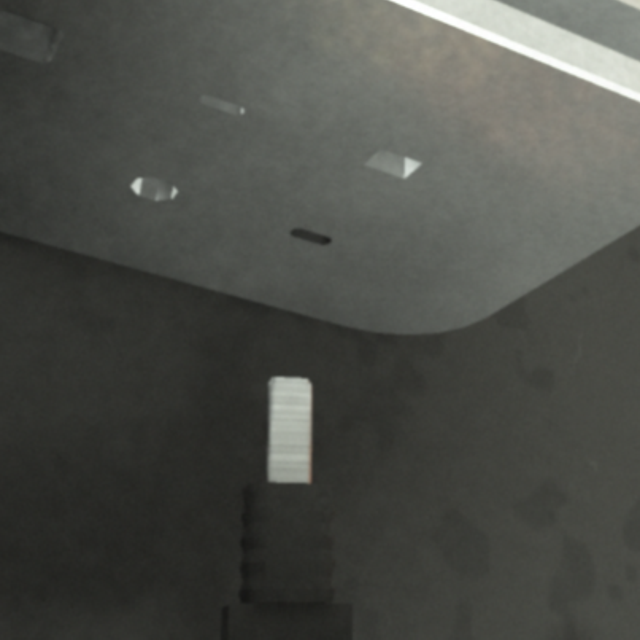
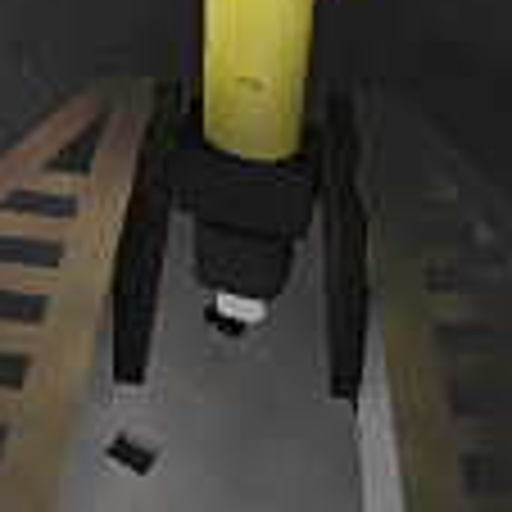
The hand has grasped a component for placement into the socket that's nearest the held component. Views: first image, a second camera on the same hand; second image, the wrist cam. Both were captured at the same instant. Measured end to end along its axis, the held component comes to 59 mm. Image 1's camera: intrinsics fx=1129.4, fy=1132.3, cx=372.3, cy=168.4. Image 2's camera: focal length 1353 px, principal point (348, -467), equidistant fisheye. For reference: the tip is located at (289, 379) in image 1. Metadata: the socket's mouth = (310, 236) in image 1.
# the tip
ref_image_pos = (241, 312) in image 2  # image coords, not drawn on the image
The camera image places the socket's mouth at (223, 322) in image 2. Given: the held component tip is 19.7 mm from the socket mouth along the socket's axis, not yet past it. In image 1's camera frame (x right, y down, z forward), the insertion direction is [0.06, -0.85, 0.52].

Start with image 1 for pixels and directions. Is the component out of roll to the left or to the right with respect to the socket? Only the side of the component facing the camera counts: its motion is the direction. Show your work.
Across its tip, its midline runs from (270, 379) to (308, 380)
Matched to the socket, that would run from (272, 377) to (306, 382)
So it's rolled about 15° to the left
Final answer: Left
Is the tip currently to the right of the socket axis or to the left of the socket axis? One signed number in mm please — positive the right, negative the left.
-0.8
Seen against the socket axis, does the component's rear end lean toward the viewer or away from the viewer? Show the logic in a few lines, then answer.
If it were straight, the component would be seen about 69° from end-on
It's seen about 75° from end-on
Its rear end leans 75 - 69 = 6° away from the viewer, so its tip points toward the viewer
Final answer: Away
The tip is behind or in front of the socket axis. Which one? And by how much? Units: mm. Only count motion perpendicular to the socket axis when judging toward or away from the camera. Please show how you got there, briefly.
Image 1: tip at (289, 379), socket at (310, 236)
Image 2: tip at (241, 312), socket at (223, 322)
Let g be the gap along the axis, d the offset away from image 1's camera, and s the offset to the right in image 1
s ≈ -0.8 mm
In image 1 it looks 14.5 mm out along the axis: 0.88 g + 0.47 d = 14.5
In image 2 it looks 1.4 mm out along the axis: 0.36 g + 0.93 d - 0.1 s = 1.4
Solving: g = 19.8 mm, d = -6.3 mm
Final answer: In front, 6.3 mm
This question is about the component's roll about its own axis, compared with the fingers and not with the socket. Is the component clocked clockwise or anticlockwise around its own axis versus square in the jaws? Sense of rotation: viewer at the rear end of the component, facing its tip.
Clockwise
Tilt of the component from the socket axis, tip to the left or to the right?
Left
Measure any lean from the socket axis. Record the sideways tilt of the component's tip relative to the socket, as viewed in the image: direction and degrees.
Left, 5°
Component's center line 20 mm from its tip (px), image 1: (286, 592)
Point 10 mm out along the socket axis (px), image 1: (303, 317)
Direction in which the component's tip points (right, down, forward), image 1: [-0.02, -0.90, 0.43]
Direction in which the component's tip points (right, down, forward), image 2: [-0.08, 0.87, 0.49]
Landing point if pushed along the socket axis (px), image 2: (223, 373)
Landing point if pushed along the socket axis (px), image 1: (306, 209)
